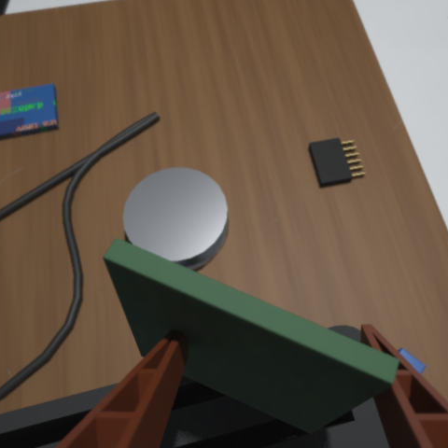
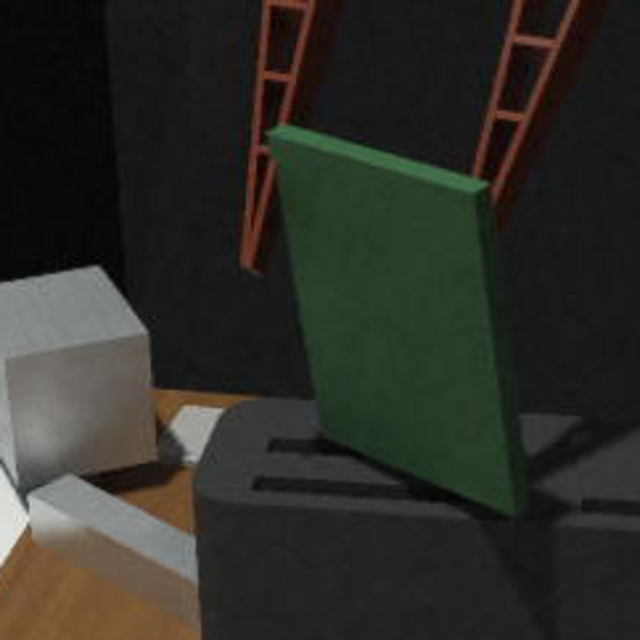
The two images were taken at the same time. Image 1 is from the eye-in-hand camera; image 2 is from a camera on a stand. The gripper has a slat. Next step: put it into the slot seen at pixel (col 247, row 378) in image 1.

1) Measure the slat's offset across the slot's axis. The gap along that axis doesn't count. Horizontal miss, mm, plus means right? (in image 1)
-6.4 mm
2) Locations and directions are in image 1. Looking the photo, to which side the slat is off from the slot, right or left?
Left
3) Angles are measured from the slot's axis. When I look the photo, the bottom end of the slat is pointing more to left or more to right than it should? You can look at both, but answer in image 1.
left
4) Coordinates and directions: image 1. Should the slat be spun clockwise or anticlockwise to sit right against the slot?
anticlockwise
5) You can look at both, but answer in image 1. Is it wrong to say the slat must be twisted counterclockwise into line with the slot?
No
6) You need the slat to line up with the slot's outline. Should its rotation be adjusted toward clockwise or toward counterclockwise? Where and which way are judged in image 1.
It should be adjusted toward counterclockwise.
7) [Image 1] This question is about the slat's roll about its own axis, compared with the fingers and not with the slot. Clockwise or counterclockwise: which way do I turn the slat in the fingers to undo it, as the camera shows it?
counterclockwise
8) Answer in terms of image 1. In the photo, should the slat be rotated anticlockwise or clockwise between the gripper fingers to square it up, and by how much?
It should be rotated 21.6° anticlockwise between the fingers.
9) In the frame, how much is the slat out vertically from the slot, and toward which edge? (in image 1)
3.2 mm, toward the bottom edge
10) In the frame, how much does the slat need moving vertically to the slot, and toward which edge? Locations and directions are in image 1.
3.2 mm, toward the top edge
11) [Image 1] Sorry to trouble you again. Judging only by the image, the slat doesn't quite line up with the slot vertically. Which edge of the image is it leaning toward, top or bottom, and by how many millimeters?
Bottom, 3.2 mm
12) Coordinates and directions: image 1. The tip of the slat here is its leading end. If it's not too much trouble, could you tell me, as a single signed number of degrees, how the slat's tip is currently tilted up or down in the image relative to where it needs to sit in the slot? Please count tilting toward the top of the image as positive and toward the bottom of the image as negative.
-5.6°
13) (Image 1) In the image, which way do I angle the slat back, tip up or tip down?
Tip up
